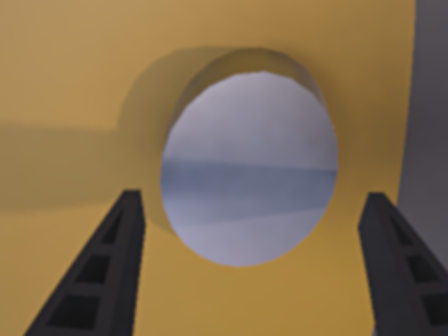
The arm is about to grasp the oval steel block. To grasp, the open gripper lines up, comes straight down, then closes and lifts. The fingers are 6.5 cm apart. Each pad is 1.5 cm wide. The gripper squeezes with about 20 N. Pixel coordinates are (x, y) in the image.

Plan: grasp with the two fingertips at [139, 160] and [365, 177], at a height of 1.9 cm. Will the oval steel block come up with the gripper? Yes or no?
No
